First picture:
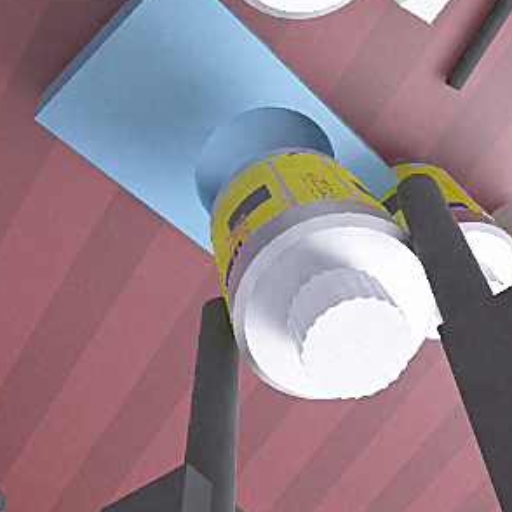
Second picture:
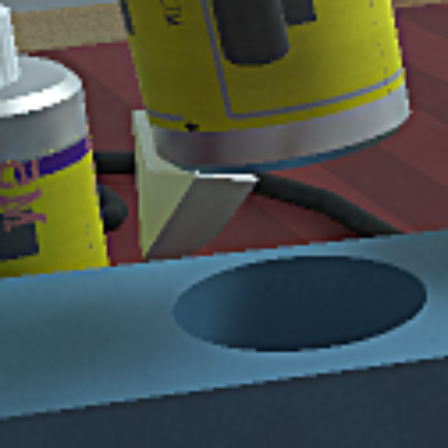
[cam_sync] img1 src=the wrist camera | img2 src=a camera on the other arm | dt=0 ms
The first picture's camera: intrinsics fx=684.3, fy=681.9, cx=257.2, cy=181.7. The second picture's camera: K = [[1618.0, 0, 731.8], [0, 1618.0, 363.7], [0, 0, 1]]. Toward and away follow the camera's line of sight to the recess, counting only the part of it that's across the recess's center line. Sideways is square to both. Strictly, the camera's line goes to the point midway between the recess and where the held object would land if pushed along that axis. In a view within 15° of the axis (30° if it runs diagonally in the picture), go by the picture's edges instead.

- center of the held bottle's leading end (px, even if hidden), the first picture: [287, 220]
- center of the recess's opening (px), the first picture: [266, 174]
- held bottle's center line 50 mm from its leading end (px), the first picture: [339, 315]
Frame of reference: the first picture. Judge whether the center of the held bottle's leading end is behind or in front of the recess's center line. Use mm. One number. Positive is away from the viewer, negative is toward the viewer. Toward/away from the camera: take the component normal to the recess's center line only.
0
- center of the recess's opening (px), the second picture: [302, 300]
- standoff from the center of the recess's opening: 29 mm
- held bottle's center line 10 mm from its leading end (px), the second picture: [274, 81]
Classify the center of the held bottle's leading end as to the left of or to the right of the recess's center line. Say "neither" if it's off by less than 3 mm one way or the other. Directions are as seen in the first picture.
neither
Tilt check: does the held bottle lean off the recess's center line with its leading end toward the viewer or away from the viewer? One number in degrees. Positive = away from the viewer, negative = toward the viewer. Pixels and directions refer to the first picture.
7
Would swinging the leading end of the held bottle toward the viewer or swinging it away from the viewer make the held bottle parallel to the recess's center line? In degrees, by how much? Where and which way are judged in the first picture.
toward, 7 degrees
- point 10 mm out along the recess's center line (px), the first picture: [273, 188]
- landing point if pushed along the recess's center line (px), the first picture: [266, 174]
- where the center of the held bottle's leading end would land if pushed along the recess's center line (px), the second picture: [302, 300]
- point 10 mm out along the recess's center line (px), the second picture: [297, 246]
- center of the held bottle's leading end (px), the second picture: [287, 140]
